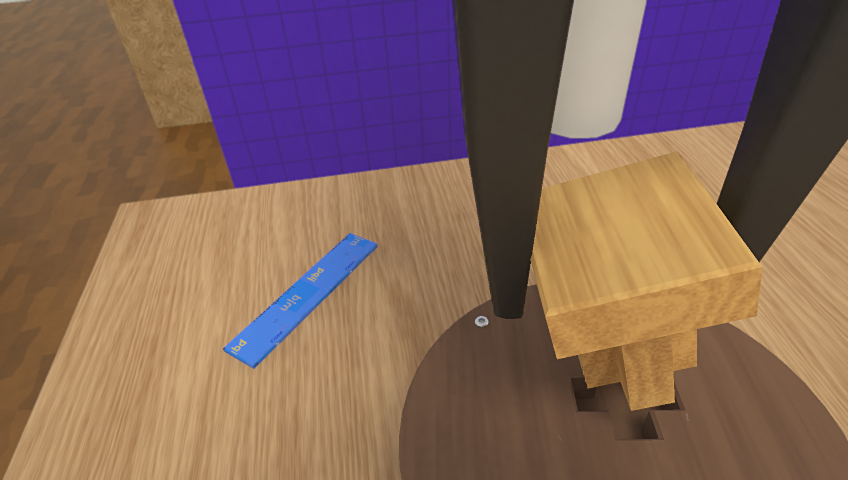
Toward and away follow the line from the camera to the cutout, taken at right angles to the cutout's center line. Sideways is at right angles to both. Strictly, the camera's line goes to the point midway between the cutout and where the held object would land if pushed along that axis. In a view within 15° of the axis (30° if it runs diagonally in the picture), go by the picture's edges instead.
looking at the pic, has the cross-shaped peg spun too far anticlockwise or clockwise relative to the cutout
anticlockwise
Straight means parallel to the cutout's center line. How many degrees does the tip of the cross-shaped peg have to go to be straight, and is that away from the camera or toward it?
8°, toward the camera
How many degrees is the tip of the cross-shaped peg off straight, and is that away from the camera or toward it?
8°, away from the camera
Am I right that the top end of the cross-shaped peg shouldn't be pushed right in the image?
No
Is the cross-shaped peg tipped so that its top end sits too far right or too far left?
left
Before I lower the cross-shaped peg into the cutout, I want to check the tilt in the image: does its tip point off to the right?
Yes
